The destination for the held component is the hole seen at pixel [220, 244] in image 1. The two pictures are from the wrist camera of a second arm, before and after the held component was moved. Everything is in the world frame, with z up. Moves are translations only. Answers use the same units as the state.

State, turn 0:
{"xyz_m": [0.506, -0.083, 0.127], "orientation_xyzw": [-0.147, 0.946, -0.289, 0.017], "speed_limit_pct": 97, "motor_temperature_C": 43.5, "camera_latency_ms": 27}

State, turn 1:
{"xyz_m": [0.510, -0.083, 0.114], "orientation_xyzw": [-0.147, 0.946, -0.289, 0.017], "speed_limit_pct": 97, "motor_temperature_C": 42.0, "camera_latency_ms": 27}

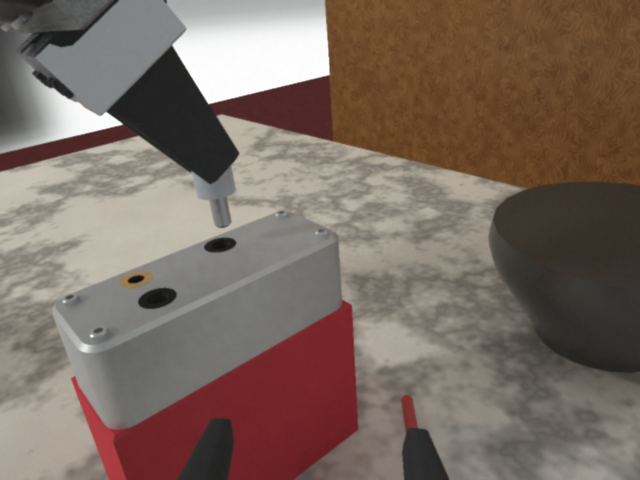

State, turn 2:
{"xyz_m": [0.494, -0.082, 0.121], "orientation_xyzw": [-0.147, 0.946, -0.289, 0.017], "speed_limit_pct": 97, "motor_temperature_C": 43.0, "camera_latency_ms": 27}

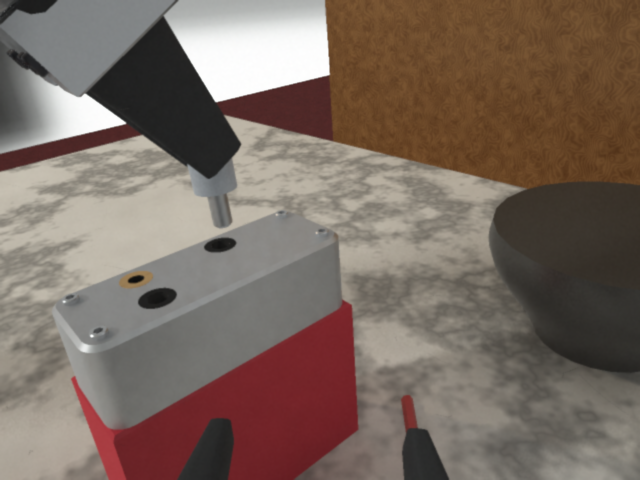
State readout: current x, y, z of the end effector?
[0.494, -0.082, 0.121]

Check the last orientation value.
[-0.147, 0.946, -0.289, 0.017]
